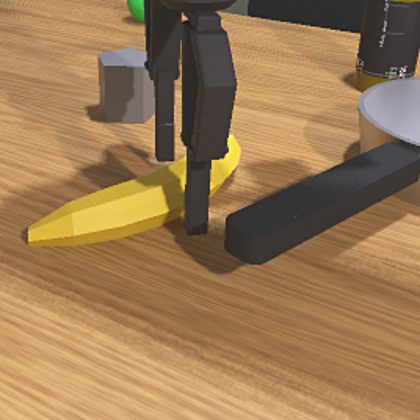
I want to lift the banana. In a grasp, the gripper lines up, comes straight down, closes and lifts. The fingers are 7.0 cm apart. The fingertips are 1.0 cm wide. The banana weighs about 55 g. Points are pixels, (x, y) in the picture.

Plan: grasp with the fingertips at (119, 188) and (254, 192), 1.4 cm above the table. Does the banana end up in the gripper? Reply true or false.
false
